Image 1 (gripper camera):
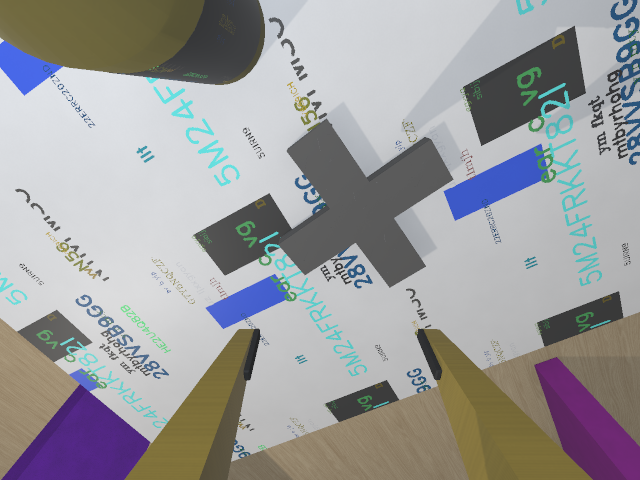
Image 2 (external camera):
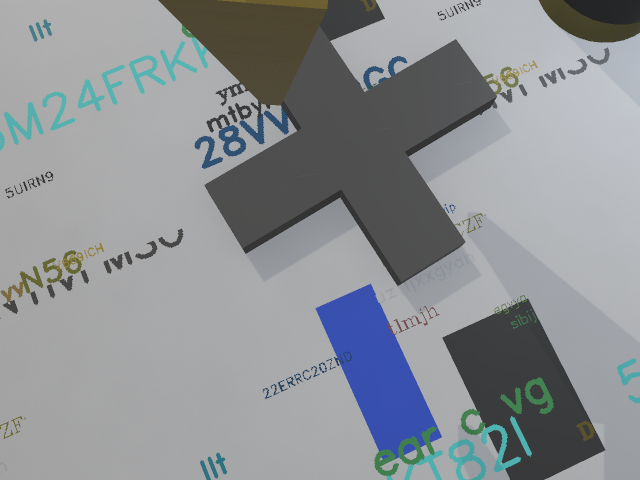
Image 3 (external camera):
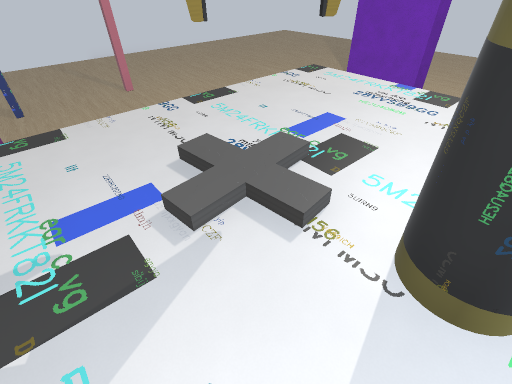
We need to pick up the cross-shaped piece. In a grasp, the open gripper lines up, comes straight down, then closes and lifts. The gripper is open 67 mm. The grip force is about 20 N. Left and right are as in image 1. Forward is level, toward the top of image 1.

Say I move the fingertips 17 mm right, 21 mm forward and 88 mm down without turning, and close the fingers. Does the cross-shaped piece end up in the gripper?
Yes

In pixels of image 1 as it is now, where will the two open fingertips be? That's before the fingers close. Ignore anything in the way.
(305, 214) and (407, 215)

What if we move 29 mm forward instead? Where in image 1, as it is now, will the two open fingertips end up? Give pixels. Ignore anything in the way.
(254, 273) and (426, 273)

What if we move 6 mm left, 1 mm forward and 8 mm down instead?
(249, 319) and (398, 319)
